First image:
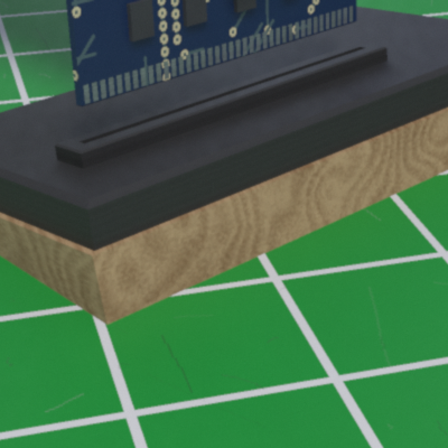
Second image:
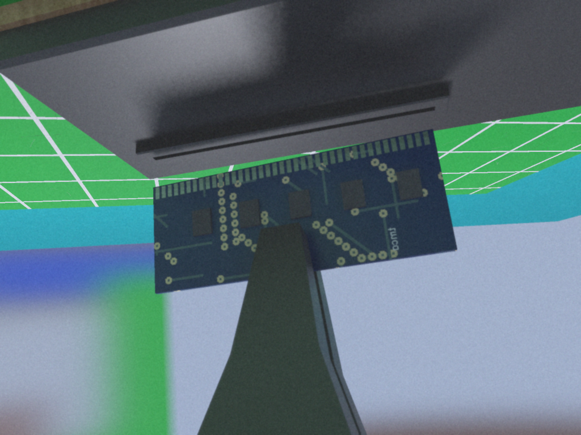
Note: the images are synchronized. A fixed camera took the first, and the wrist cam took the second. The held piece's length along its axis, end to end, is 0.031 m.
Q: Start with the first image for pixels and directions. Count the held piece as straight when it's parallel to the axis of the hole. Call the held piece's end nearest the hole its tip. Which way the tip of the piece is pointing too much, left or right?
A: It points too much to the left.
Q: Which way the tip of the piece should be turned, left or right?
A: It should be turned to the right.
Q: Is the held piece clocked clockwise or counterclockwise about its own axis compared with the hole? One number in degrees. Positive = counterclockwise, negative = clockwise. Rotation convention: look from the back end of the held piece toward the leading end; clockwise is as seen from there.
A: +2.5
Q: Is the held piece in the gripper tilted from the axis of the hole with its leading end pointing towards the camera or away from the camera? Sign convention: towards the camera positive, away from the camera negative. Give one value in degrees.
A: -1.6
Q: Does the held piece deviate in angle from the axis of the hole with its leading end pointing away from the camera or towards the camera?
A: Away
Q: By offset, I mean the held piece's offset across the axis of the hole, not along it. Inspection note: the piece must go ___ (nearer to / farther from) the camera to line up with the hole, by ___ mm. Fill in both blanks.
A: Farther from, 1.5 mm
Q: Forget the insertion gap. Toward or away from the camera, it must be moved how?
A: Away from the camera
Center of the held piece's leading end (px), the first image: (229, 59)
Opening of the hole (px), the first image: (235, 90)
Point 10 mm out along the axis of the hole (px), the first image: (230, 44)
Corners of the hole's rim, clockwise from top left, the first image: (84, 139), (355, 48), (361, 49), (90, 141)
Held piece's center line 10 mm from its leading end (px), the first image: (227, 12)
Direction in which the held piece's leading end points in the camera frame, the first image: [0.03, 0.90, 0.44]
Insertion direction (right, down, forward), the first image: [0.08, 0.91, 0.41]
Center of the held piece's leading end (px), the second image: (282, 161)
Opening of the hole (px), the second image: (285, 135)
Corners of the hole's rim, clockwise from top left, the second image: (156, 156), (429, 107), (429, 111), (160, 159)
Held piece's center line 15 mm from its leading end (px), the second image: (288, 213)
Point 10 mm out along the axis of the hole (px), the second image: (287, 168)
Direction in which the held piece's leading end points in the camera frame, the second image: [-0.10, -0.96, 0.27]
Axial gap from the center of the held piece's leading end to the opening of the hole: 7.2 mm
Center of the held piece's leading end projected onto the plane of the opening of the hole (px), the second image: (281, 137)
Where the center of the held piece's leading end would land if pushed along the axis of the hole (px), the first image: (233, 92)
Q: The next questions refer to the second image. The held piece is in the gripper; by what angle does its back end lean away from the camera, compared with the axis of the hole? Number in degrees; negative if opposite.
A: +2.8
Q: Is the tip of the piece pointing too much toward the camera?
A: Yes
